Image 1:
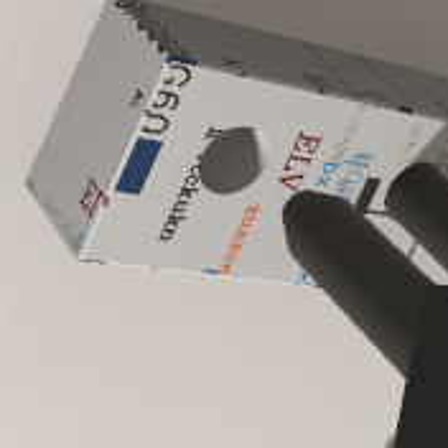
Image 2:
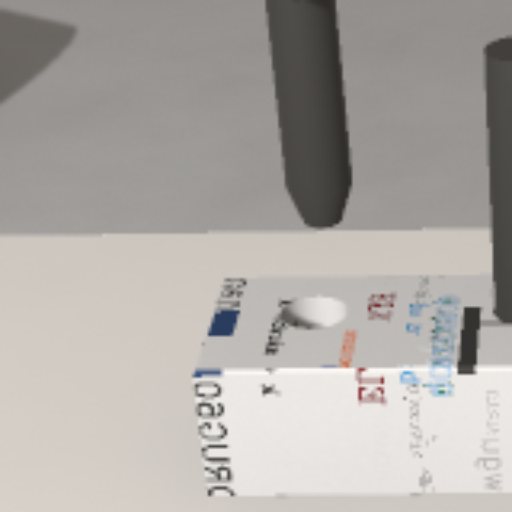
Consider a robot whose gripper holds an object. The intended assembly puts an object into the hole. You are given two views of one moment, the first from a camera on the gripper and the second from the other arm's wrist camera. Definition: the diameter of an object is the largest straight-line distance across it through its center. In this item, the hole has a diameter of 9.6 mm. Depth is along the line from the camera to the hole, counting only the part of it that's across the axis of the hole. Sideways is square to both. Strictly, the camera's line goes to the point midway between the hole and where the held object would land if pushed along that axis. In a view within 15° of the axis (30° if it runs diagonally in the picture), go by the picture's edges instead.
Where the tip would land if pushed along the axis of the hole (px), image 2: (330, 308)
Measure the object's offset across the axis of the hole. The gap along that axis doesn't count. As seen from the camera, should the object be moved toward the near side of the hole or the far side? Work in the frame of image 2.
near
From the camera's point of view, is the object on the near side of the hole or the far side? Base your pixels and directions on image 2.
The far side.
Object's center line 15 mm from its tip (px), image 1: (362, 270)
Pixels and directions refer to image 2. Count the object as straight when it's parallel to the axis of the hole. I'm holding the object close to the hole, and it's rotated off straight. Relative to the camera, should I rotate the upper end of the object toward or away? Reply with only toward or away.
toward
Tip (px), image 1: (301, 209)
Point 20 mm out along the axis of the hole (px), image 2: (302, 181)
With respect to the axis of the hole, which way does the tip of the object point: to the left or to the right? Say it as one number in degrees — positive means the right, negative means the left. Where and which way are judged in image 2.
+1
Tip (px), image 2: (322, 220)
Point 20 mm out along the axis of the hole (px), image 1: (307, 241)
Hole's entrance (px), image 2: (314, 312)
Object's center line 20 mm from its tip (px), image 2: (308, 81)
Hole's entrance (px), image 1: (234, 160)
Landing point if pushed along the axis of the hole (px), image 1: (252, 156)
